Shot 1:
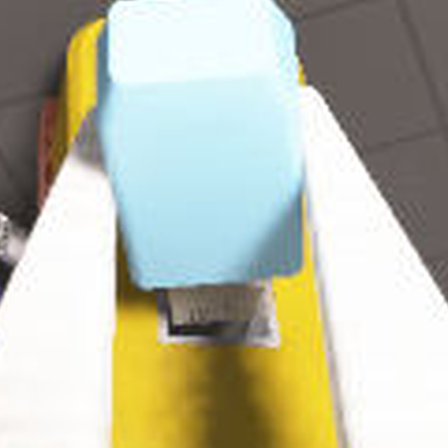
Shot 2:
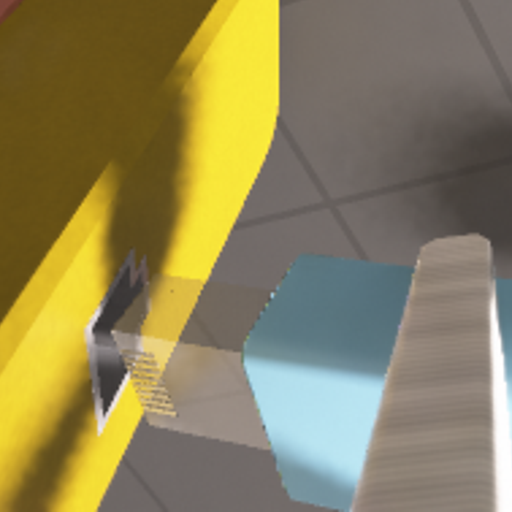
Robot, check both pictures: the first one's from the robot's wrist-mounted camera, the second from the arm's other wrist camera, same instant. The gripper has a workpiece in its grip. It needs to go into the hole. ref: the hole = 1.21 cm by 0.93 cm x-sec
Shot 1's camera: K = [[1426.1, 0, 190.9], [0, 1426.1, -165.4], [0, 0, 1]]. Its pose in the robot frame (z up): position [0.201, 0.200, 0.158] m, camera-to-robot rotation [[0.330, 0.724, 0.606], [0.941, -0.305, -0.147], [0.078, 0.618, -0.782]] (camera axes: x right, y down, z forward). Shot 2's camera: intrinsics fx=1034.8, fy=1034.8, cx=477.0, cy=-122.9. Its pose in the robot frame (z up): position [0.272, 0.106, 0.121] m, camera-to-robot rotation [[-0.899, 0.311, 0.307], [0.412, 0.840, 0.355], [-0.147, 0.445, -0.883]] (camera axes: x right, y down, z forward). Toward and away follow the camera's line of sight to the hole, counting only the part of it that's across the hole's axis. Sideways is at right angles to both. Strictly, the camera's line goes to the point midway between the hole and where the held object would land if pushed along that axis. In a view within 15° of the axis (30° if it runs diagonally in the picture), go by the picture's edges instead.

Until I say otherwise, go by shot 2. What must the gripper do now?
Tilt the workpiece's tail end 18 deg away from the viewer, pivoting on its tip. Then guide it straight in.
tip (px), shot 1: (222, 293)
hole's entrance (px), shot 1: (217, 309)
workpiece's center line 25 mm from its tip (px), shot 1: (210, 190)
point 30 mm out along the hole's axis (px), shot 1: (270, 143)
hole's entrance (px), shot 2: (115, 340)
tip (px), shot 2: (149, 348)
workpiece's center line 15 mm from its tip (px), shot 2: (293, 373)
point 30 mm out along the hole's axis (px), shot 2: (438, 403)
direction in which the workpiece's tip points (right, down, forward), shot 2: [-0.94, 0.01, 0.35]
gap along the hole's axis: 3 mm
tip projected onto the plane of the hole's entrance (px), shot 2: (115, 341)
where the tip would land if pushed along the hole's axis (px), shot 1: (217, 310)
